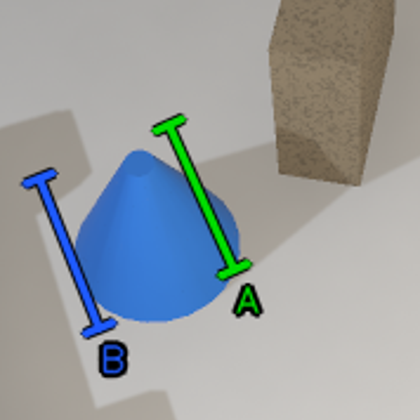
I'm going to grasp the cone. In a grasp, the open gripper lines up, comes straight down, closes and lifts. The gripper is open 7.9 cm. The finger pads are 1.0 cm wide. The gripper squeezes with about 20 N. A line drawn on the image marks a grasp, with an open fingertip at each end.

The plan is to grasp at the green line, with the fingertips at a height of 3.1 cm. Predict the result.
It slips out as the fingers close.
